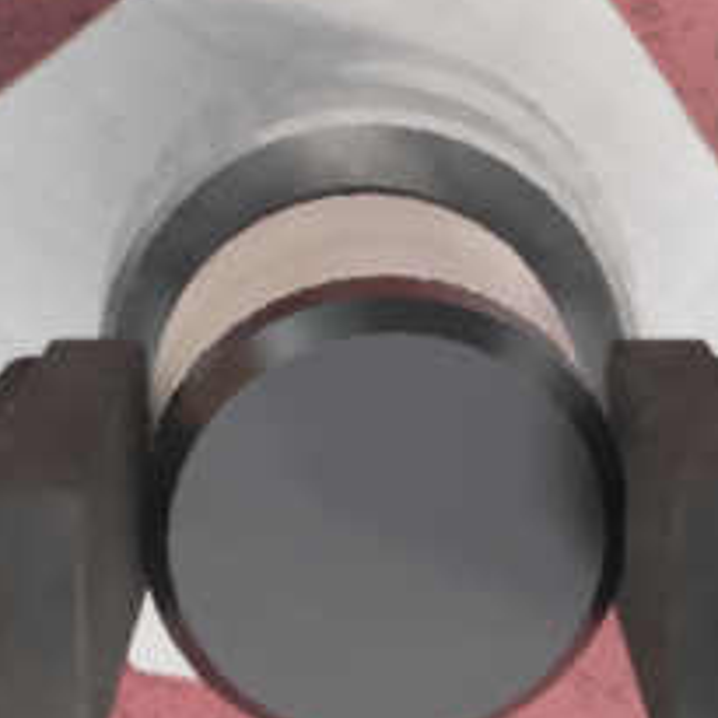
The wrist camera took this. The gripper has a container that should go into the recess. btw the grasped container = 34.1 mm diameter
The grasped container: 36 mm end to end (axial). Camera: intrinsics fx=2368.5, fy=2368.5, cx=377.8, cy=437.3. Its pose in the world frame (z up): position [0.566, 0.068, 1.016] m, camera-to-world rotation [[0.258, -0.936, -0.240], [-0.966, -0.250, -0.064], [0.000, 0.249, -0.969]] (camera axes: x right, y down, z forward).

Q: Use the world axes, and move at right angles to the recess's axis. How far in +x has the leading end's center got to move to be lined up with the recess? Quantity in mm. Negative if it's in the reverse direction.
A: -0.6
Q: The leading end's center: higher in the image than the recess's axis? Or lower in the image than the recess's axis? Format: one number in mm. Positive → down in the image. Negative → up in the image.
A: -0.8
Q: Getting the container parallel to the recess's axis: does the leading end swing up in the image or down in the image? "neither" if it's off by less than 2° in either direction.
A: down
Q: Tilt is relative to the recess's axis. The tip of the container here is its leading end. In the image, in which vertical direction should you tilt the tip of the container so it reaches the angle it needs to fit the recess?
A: Down
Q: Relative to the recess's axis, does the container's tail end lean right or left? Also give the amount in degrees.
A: right, 3°
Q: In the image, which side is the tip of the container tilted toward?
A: Left
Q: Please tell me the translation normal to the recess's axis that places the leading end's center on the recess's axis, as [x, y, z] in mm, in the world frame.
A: [-0.6, -0.9, 0.0]
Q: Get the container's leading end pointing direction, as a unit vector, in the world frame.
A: [0.07, 0.08, -0.99]
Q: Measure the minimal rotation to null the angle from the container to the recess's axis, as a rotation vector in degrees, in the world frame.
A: [-5, 4, 0]
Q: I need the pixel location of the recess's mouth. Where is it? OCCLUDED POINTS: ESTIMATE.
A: (368, 382)
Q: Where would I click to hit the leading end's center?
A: (360, 380)
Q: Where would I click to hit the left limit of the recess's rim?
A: (110, 382)
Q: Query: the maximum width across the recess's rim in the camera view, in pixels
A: 516 px
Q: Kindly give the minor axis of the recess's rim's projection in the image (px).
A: 499 px
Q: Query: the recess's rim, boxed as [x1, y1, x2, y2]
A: [112, 125, 625, 625]
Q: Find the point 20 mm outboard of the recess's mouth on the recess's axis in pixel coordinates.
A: (367, 441)
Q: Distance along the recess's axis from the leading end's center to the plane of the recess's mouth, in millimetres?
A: Unclear from nearly end-on: about 0 to 19 mm. A side view would help.
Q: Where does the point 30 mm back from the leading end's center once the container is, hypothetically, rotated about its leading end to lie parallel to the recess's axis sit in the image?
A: (357, 475)
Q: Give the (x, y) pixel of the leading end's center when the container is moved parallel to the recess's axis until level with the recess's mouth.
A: (360, 372)
